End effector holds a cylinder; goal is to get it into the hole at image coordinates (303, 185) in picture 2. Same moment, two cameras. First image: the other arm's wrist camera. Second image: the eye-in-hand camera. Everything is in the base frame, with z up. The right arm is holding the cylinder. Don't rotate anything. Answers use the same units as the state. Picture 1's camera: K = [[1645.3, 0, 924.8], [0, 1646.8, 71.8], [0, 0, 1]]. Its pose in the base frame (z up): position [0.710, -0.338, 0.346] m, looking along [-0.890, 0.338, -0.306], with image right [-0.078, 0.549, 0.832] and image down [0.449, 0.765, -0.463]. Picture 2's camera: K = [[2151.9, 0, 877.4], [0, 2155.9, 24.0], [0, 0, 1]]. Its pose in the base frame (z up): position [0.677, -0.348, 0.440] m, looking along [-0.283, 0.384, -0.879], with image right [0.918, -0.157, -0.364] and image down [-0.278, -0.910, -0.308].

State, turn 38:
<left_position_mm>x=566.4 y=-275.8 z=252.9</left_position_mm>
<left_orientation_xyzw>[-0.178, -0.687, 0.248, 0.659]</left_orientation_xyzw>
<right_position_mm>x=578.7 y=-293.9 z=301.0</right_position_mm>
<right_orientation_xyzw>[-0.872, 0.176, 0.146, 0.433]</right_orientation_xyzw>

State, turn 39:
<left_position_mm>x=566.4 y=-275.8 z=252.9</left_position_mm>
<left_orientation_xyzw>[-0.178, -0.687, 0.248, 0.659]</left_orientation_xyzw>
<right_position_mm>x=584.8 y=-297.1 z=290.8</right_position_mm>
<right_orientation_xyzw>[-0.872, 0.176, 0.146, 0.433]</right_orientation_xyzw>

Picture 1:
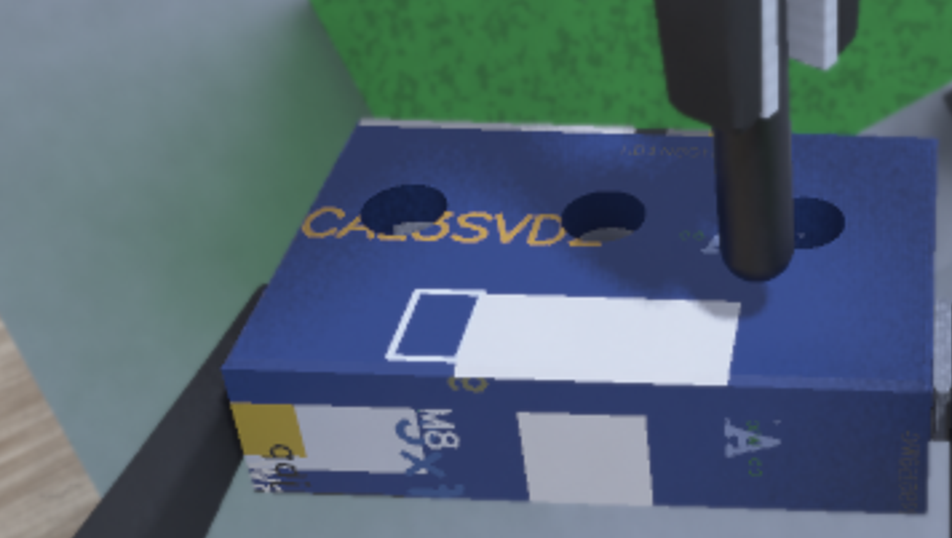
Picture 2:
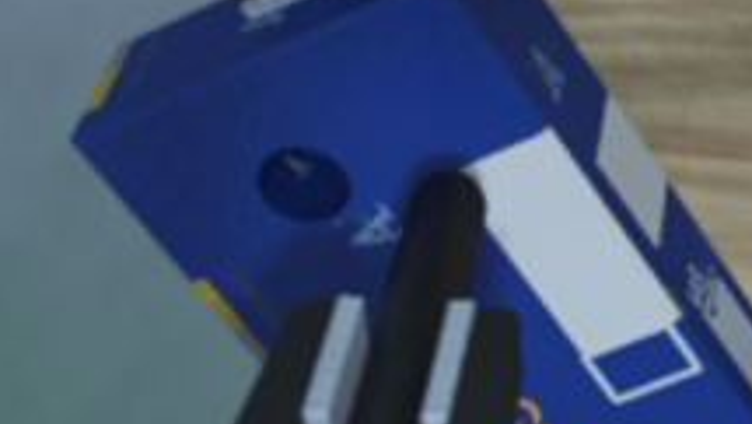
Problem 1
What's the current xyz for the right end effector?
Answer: x=584.8 y=-297.1 z=290.8

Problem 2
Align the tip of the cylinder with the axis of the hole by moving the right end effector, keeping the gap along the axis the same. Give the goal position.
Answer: x=568.5 y=-297.4 z=293.2
